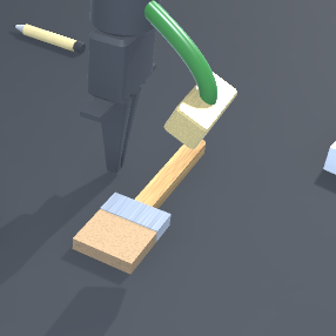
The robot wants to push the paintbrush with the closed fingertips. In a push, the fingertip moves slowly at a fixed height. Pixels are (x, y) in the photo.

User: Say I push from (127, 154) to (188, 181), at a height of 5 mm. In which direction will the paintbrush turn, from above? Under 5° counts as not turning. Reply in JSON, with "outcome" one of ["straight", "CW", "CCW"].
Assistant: {"outcome": "CW"}
